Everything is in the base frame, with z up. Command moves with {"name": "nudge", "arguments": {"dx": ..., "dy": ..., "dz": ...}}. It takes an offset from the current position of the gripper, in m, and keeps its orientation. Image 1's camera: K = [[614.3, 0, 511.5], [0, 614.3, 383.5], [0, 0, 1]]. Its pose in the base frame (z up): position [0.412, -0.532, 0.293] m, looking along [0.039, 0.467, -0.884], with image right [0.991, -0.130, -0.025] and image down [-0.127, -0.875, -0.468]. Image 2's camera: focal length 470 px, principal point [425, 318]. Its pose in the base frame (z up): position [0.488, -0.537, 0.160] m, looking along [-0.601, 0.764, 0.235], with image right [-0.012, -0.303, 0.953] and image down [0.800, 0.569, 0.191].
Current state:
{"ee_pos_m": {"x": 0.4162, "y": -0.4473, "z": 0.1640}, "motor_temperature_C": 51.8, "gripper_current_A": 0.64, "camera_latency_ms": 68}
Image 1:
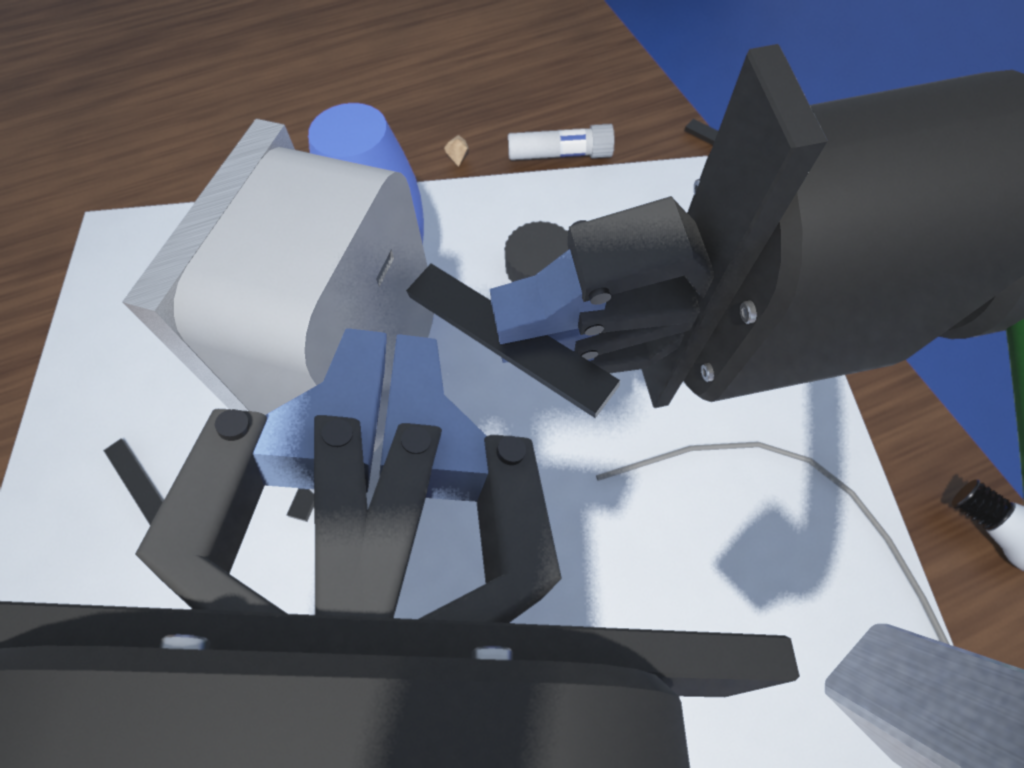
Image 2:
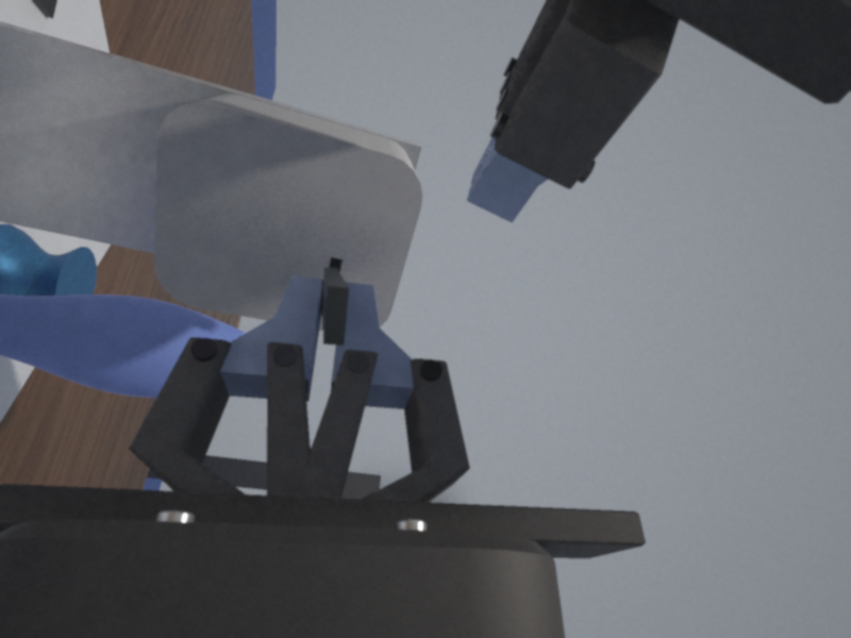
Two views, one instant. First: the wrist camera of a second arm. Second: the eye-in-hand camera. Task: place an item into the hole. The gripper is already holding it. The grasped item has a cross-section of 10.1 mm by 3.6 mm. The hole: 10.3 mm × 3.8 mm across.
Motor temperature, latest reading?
51.8 C
